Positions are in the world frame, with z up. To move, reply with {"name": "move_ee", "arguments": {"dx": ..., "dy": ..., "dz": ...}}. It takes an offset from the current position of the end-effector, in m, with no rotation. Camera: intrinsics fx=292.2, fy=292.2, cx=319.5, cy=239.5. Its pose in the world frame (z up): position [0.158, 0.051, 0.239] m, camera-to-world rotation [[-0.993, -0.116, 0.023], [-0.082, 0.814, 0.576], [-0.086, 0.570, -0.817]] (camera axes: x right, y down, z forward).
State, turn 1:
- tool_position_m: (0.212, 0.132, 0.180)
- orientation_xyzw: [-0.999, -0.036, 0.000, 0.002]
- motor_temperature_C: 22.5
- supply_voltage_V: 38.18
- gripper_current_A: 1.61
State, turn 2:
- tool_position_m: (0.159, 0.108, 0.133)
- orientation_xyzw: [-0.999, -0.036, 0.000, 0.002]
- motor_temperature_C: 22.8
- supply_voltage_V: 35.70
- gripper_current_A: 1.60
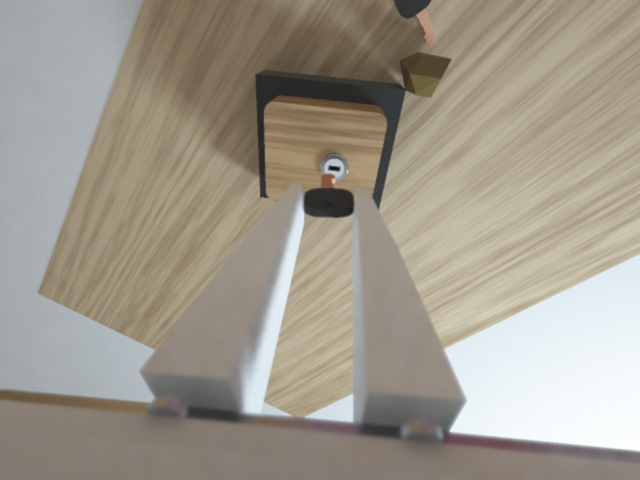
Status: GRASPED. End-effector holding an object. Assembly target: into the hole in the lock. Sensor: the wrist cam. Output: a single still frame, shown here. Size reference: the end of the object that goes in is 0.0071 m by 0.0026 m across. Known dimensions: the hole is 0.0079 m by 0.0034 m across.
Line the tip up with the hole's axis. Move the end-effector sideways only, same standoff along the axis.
{"name": "move_ee", "arguments": {"dx": -0.002, "dy": 0.013, "dz": 0.000}}
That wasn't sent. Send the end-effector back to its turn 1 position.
{"name": "move_ee", "arguments": {"dx": 0.053, "dy": 0.024, "dz": 0.047}}
